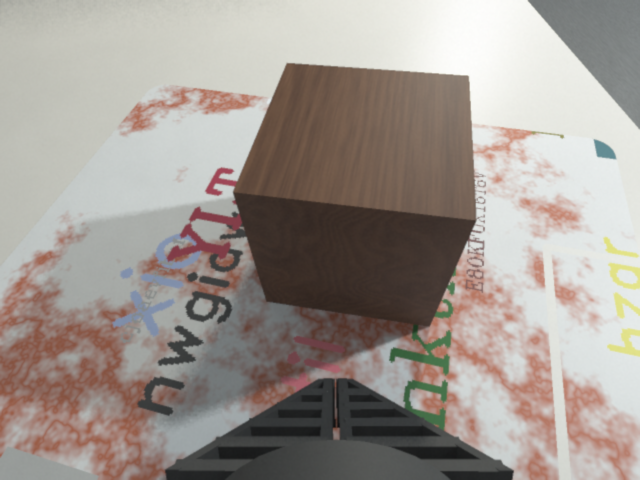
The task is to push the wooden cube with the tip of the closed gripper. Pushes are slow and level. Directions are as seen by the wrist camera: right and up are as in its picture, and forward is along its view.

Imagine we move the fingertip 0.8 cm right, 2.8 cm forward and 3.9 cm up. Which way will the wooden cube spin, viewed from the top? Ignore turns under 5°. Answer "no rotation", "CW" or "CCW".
no rotation

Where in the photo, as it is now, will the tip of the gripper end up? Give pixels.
[352, 259]

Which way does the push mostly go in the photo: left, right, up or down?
up
